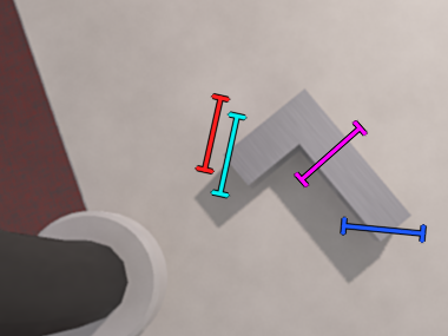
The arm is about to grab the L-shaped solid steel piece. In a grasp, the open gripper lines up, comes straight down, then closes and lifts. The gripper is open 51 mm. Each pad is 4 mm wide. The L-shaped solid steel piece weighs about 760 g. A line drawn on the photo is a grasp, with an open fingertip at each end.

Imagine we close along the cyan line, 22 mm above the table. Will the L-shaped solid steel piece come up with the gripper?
No
